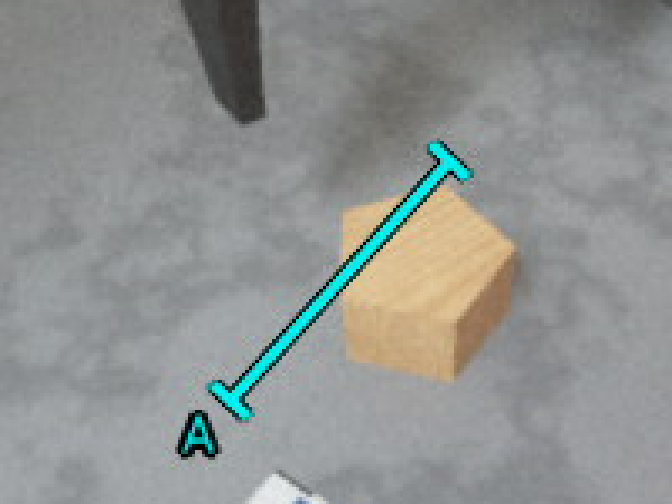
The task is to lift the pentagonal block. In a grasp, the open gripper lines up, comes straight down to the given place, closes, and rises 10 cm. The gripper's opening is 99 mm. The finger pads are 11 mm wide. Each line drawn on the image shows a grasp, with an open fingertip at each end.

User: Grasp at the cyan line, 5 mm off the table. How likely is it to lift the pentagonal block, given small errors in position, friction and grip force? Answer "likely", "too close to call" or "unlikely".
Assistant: unlikely
